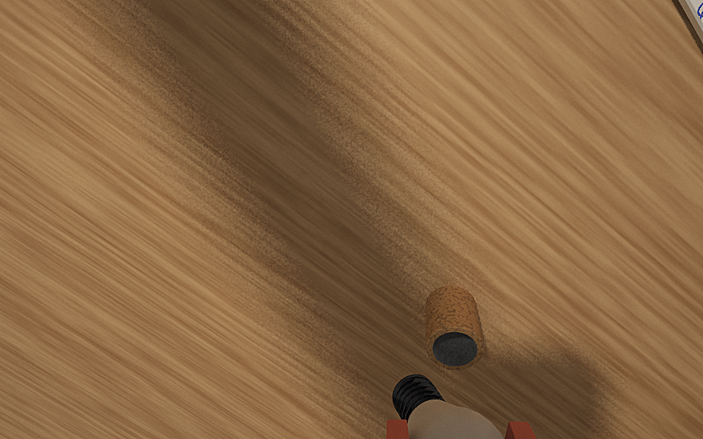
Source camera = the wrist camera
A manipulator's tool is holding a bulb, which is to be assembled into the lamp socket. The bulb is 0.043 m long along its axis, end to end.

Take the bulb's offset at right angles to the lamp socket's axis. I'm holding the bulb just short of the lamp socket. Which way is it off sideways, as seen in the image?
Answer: Left.
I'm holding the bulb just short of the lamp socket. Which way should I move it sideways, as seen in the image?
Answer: Right.
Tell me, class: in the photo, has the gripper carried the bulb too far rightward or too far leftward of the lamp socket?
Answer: It has carried it too far leftward.
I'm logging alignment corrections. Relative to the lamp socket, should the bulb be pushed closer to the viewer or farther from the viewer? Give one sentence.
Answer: It should be pushed closer to the viewer.
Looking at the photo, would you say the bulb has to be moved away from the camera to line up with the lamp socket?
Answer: No
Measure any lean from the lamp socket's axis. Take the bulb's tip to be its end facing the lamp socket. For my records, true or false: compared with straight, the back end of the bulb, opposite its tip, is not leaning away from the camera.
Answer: True
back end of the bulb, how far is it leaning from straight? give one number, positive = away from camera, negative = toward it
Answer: -11°
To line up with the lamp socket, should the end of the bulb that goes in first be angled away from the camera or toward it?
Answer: toward
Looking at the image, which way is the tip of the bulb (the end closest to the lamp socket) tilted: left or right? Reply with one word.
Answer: left
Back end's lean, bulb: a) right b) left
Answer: a
